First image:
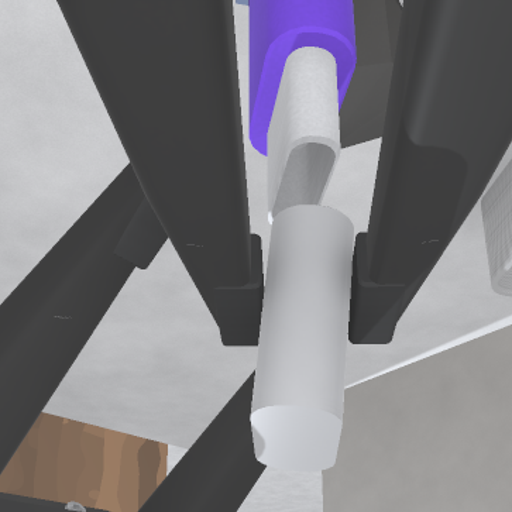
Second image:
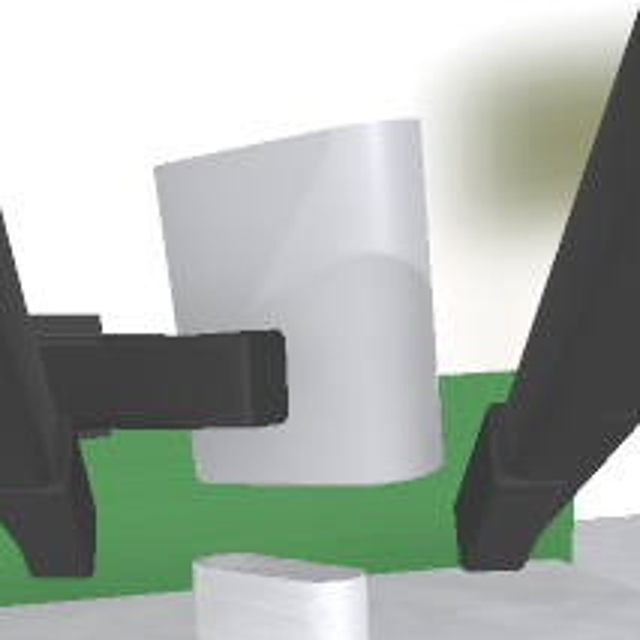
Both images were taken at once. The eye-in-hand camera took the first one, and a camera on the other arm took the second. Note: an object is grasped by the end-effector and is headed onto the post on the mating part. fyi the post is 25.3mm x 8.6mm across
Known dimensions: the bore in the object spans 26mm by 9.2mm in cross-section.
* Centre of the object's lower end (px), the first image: [311, 258]
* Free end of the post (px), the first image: [301, 187]
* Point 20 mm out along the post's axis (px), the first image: [304, 290]
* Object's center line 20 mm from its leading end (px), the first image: [302, 363]
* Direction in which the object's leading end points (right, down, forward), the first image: [0.09, -0.93, 0.37]
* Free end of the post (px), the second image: [275, 566]
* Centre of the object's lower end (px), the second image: [315, 472]
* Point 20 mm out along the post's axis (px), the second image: [266, 389]
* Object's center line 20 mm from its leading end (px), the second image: [295, 284]
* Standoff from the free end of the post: 11 mm
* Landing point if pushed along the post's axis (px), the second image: [319, 567]
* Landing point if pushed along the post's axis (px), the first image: [309, 205]

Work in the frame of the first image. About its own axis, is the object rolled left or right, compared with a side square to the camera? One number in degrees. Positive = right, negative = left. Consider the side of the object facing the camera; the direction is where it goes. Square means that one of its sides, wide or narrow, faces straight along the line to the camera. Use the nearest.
-1

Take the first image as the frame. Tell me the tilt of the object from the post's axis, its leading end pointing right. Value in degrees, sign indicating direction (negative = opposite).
6

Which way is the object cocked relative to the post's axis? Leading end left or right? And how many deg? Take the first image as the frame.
Right, 6°

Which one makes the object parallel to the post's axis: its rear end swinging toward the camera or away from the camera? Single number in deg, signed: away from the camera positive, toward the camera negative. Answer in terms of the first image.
1

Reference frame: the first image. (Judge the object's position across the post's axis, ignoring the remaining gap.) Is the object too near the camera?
No

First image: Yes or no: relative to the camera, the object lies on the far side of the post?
Yes

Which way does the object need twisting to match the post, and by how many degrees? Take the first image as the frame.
Clockwise, 12°
